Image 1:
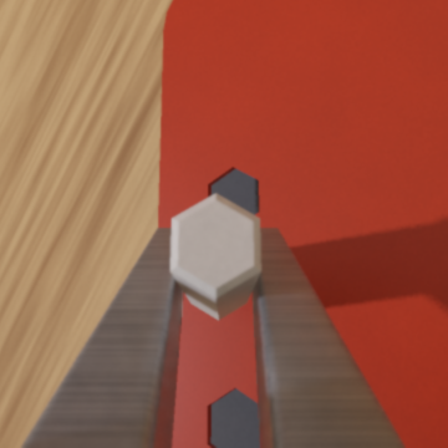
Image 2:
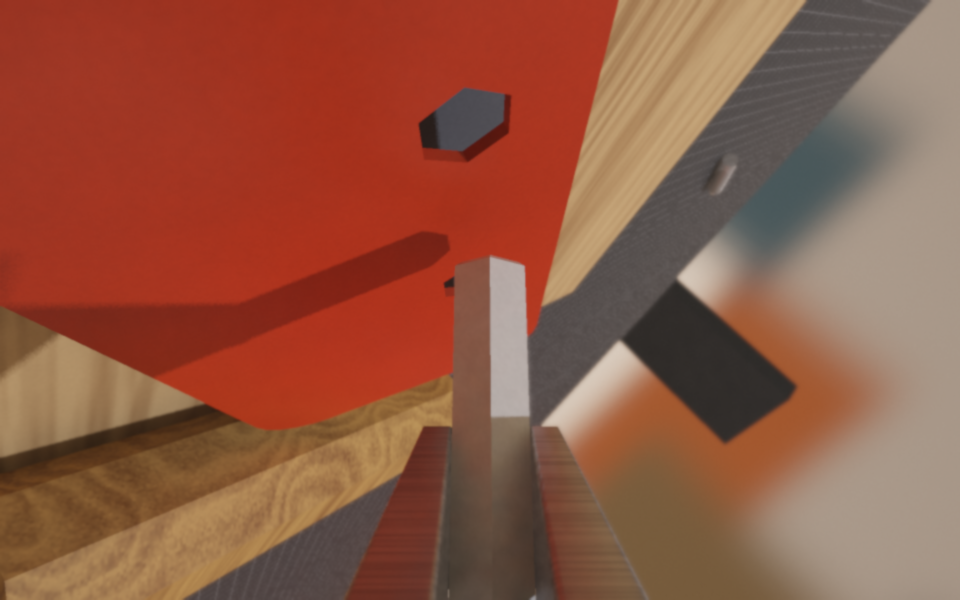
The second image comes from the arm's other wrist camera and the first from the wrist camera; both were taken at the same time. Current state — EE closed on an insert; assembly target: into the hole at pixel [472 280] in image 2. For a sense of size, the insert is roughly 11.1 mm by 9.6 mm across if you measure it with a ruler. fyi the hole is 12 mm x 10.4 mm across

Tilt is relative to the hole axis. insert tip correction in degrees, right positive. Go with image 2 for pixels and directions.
-21

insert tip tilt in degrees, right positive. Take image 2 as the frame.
21

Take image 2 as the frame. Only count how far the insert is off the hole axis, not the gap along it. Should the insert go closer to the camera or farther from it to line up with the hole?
Farther

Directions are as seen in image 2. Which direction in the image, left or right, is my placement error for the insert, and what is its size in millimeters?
Right, 3.1 mm

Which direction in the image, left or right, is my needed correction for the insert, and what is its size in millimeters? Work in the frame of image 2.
Left, 3.1 mm

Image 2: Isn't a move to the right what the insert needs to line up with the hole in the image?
No
